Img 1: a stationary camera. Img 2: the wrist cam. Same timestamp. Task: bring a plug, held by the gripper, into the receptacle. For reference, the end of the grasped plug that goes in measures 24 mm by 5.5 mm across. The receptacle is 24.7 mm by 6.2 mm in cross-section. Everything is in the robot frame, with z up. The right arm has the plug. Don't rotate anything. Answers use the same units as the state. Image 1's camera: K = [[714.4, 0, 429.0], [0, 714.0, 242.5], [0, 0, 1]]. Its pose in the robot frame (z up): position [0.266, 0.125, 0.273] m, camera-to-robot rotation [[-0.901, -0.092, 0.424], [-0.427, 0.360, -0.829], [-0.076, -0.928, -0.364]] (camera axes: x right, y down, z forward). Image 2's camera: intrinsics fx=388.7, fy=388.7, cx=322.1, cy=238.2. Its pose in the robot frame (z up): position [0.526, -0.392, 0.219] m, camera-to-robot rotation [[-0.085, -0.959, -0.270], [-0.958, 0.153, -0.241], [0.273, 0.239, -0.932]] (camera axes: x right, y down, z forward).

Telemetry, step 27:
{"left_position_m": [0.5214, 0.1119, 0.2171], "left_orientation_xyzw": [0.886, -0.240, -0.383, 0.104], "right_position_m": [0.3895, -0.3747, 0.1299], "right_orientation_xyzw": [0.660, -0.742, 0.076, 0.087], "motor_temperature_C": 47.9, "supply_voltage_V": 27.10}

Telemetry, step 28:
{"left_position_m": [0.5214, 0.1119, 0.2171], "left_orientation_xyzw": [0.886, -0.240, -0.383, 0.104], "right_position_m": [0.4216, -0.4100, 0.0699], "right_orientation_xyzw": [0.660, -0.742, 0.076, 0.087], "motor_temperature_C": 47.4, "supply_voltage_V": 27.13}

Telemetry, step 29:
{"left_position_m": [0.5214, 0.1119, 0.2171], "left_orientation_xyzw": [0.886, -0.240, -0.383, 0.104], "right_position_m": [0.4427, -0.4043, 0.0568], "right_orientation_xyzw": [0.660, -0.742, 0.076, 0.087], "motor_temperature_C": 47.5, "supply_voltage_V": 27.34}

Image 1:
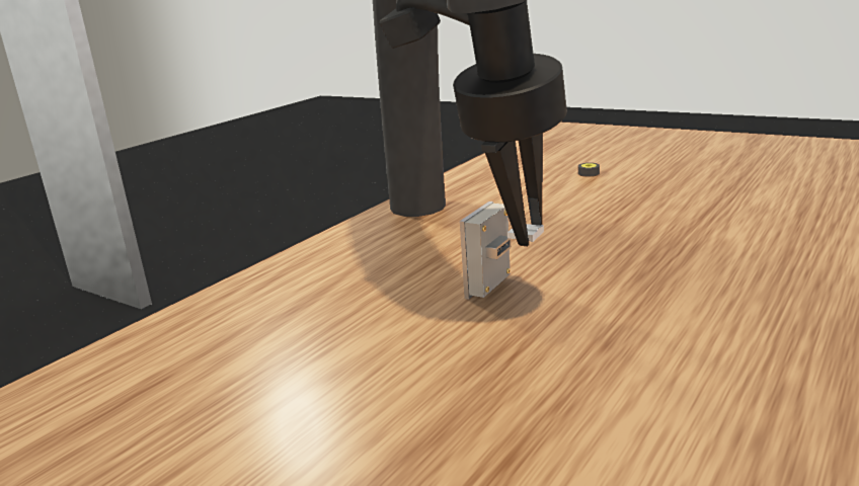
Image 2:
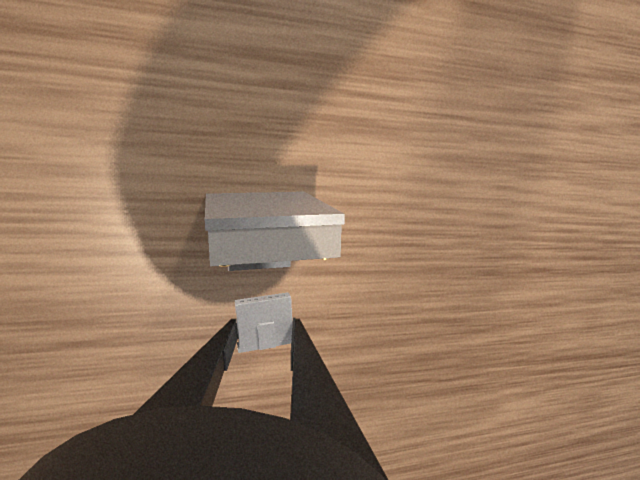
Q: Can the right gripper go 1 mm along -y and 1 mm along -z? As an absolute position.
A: [0.4427, -0.4053, 0.0558]
